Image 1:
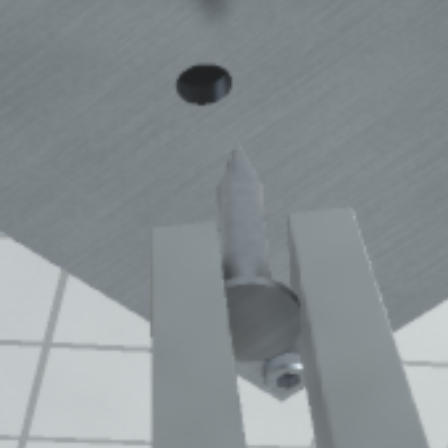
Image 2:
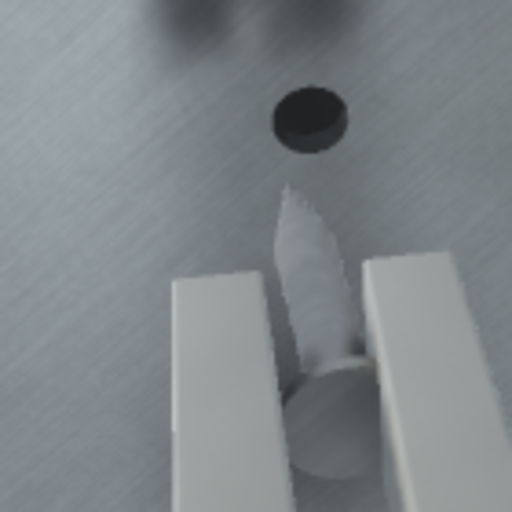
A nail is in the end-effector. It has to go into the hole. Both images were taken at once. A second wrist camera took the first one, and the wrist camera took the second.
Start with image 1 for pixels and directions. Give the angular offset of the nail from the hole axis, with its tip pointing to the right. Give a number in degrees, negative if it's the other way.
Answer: +3
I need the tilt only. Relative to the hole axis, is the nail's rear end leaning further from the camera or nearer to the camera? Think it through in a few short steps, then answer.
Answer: If it were straight, the nail would be seen about 47° from end-on
It's seen about 40° from end-on
Its rear end leans 47 - 40 = 7° nearer to the camera, so its tip points further from the camera
Answer: nearer
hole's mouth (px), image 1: (204, 84)
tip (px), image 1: (237, 145)
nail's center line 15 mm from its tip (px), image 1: (243, 242)
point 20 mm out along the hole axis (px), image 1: (222, 221)
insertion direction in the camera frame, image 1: [-0.11, -0.64, 0.76]
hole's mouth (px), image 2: (310, 120)
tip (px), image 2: (289, 187)
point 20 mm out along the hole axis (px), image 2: (338, 258)
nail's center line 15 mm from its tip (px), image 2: (322, 316)
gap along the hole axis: 9.7 mm
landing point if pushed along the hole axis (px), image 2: (277, 123)
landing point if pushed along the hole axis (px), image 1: (227, 82)
